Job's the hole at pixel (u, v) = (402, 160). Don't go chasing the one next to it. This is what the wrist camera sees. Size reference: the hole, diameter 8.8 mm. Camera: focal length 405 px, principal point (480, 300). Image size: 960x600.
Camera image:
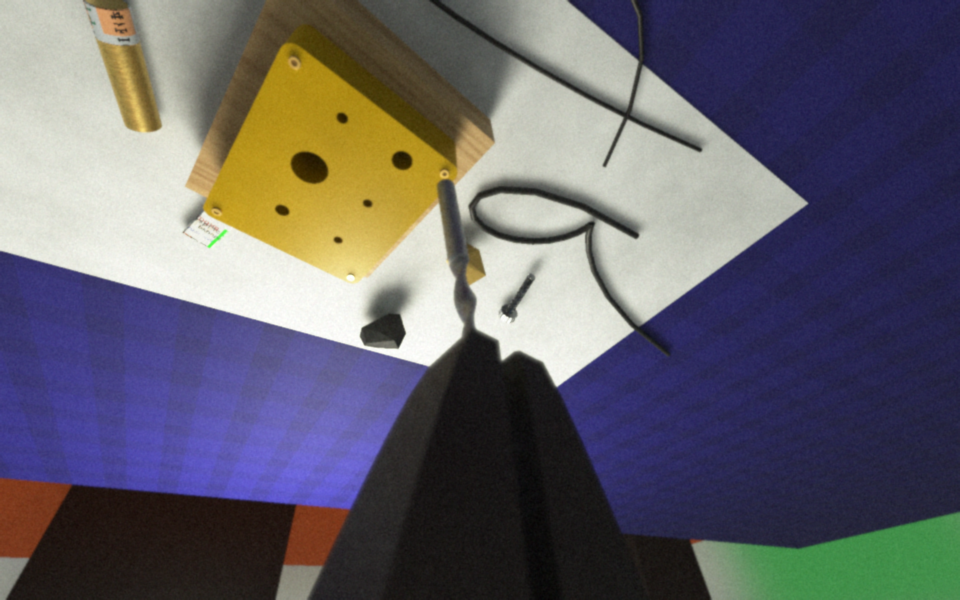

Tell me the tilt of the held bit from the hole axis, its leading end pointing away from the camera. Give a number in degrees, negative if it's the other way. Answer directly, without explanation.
-2.6
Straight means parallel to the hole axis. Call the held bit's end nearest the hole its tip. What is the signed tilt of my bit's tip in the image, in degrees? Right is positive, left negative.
-5.5°
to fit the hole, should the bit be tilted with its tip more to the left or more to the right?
right
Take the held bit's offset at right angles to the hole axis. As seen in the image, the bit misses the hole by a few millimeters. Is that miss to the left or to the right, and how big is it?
To the right, 17.0 mm
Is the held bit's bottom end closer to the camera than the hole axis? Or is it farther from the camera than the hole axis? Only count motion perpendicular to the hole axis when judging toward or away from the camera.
Closer
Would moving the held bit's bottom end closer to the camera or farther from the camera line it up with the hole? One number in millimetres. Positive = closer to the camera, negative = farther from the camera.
-10.1
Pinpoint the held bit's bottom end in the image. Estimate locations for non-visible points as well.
(445, 185)
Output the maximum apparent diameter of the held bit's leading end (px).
14
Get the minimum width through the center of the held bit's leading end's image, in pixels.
12
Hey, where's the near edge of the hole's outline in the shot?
(402, 151)
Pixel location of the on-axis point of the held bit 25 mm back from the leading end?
(453, 232)
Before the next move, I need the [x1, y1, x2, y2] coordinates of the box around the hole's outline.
[391, 150, 412, 170]
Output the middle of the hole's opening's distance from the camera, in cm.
18.4 cm
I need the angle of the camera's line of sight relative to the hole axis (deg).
29.2
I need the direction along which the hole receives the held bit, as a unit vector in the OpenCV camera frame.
[-0.07, -0.74, 0.67]
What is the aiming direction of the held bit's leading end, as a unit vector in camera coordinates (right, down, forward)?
[-0.16, -0.77, 0.62]
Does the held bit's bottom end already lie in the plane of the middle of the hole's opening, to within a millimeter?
No
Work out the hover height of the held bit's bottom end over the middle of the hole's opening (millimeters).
32.4
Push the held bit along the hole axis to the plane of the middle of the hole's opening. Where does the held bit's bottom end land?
(444, 142)
